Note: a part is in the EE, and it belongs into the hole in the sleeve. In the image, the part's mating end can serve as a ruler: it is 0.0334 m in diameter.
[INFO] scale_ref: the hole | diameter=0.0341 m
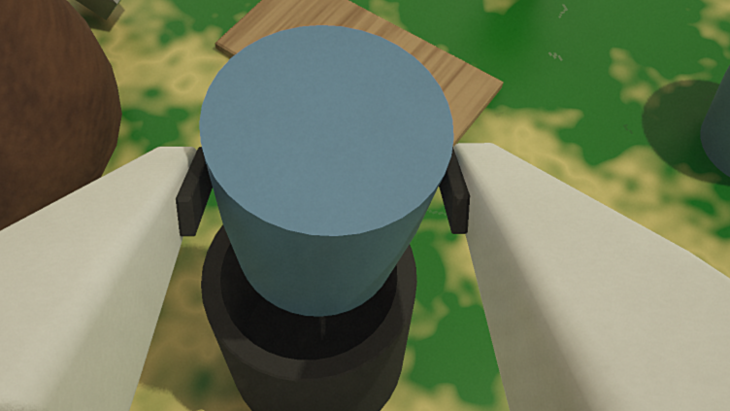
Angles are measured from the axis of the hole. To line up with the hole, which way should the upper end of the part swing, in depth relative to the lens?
Away from the lens

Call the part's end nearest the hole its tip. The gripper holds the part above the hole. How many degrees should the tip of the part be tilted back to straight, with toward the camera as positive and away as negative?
+1.8°

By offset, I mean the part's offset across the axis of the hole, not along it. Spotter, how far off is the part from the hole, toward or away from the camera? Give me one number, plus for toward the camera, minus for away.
-1.6 mm

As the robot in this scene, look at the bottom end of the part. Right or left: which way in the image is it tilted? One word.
left

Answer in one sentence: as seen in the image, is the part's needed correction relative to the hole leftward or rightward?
Its needed correction is leftward.
